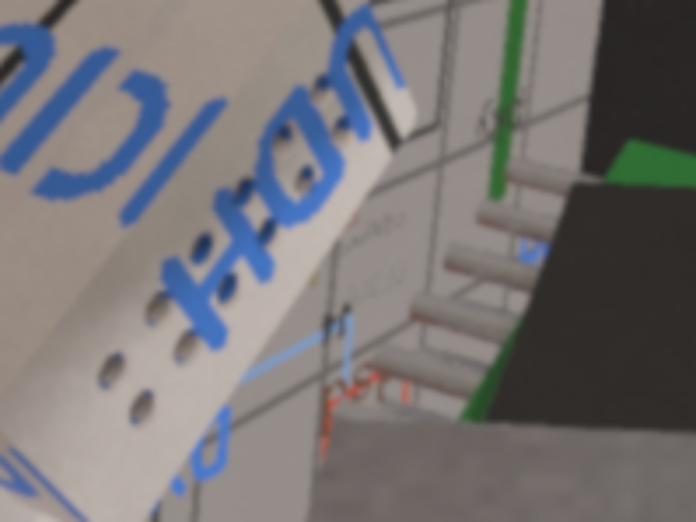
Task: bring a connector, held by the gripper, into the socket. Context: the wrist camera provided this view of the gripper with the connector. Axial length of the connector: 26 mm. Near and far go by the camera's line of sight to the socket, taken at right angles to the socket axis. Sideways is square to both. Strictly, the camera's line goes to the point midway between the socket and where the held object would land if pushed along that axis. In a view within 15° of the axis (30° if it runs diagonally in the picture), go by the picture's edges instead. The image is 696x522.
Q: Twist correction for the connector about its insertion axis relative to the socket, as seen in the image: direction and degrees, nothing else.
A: counterclockwise 17°

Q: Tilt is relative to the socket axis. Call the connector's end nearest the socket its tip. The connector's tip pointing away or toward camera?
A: toward

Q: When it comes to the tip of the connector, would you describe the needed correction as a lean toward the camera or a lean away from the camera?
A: Away

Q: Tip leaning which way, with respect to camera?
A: Toward the camera.

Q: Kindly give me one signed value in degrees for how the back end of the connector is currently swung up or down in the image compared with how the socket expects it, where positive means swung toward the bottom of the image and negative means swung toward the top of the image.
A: -3°
